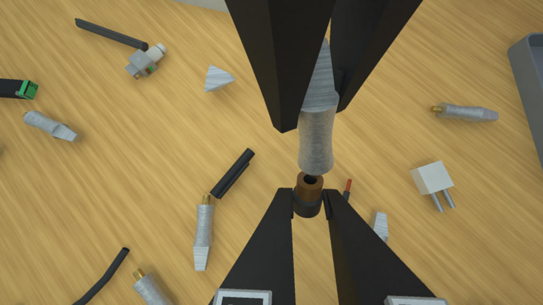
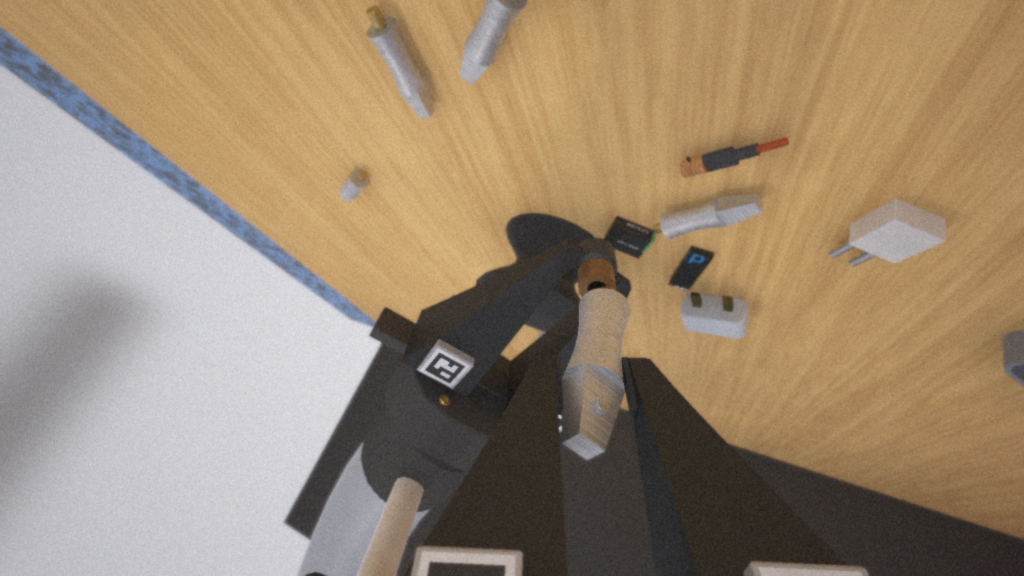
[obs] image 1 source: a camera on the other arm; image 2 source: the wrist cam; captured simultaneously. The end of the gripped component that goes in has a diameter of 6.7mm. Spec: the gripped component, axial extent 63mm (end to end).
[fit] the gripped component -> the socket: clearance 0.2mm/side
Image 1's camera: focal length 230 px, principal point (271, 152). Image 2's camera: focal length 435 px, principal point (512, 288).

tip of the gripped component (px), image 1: (315, 173)
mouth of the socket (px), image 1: (310, 179)
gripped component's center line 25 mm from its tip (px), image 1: (315, 136)
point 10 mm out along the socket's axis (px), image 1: (312, 165)
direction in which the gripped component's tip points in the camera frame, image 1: [0.14, 0.68, 0.72]
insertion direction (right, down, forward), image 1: [0.01, 0.74, 0.67]
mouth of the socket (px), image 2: (597, 289)
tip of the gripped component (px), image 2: (606, 293)
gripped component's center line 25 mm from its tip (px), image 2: (599, 340)
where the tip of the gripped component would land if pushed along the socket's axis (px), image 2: (606, 289)
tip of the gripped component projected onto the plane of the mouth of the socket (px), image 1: (314, 176)
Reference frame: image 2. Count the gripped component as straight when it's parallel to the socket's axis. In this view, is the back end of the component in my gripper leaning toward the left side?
Yes
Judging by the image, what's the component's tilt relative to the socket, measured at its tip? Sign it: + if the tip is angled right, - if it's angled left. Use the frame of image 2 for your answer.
8.5°
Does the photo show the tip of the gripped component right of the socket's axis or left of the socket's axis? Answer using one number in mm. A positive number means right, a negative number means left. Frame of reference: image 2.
3.2
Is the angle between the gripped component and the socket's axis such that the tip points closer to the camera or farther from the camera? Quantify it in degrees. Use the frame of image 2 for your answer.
2.4 degrees farther
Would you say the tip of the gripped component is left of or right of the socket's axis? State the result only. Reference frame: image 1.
right
